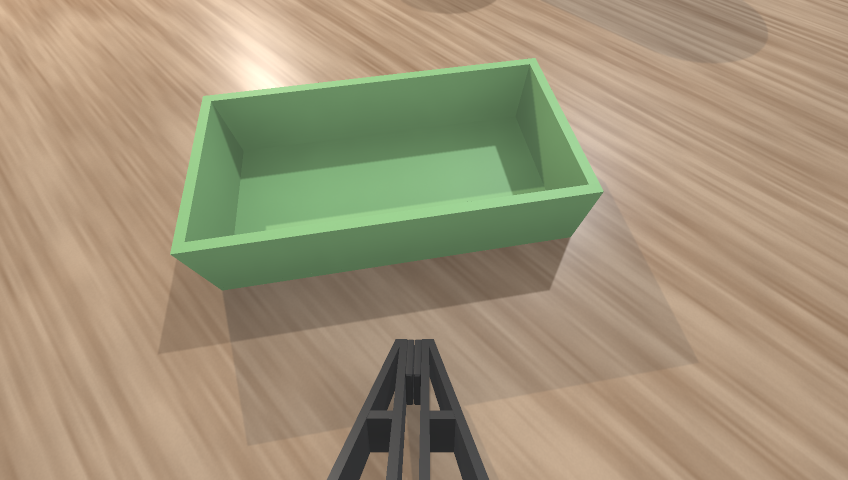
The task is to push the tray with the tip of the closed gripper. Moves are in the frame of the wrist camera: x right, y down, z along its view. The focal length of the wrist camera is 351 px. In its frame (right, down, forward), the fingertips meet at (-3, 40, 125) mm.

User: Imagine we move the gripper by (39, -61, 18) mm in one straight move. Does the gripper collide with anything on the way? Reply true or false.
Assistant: true
